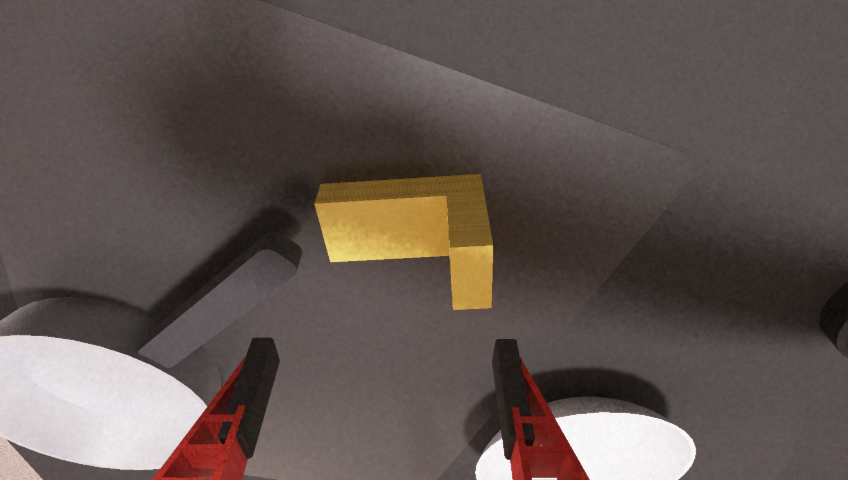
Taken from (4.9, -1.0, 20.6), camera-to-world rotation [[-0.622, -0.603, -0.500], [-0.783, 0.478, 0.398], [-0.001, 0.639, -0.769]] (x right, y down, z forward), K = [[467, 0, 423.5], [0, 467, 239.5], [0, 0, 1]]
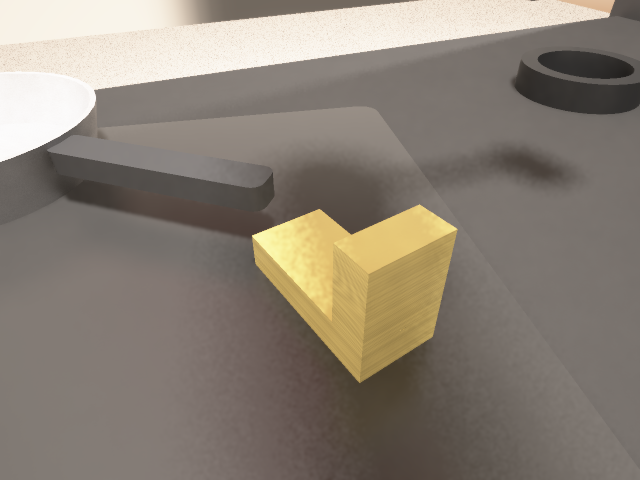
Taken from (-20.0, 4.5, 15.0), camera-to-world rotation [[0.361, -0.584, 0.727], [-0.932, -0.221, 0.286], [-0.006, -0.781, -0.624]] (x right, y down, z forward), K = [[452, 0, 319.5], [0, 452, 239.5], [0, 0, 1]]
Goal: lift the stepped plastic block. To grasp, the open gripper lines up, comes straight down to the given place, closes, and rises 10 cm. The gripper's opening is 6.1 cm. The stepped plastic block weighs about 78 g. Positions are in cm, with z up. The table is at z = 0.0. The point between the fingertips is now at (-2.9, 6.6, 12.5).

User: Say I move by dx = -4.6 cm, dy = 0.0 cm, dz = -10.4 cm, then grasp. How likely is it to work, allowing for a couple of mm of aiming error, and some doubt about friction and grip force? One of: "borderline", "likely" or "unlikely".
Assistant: likely

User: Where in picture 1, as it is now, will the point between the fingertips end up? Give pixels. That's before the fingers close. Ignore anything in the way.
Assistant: (458, 225)

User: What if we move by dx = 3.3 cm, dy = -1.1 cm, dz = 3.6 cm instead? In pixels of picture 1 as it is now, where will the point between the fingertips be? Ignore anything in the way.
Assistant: (296, 403)

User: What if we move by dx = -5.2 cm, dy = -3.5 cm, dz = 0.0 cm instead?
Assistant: (581, 387)
